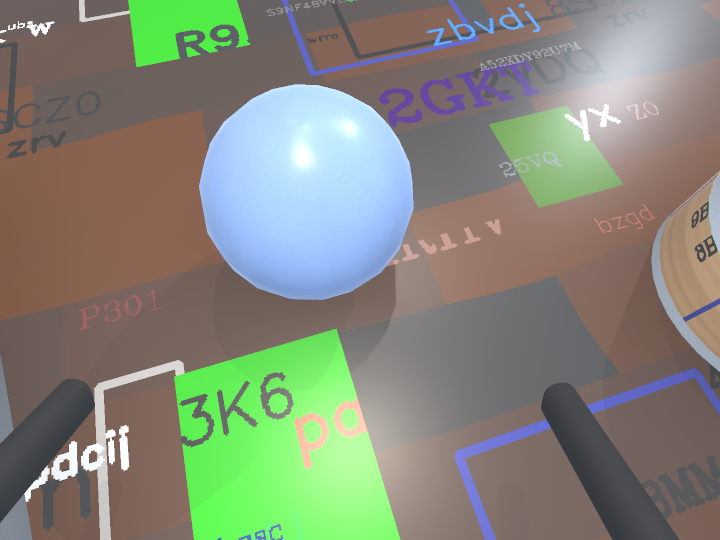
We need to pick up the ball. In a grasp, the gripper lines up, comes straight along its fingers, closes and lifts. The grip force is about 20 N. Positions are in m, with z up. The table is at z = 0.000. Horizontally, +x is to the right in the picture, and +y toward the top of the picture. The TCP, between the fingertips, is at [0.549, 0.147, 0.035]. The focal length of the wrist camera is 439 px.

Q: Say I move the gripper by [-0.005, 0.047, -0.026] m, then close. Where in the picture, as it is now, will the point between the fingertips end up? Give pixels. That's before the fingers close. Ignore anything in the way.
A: [316, 270]

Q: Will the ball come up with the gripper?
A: No.

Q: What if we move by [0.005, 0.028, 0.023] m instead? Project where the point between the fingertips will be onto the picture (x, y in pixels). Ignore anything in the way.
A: [337, 248]
